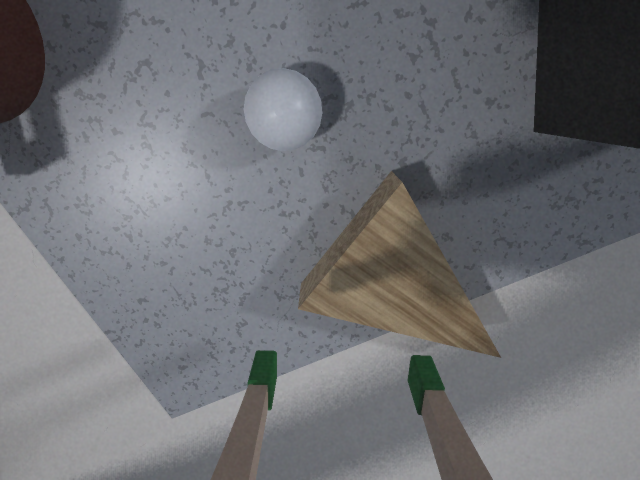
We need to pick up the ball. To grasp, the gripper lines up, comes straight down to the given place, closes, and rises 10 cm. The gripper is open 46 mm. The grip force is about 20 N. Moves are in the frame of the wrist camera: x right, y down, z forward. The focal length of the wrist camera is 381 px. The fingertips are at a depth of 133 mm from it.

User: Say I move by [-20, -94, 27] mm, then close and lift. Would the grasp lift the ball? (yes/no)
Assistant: yes

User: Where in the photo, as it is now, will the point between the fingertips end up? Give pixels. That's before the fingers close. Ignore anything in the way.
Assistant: [290, 120]

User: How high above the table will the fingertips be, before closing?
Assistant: 17 mm
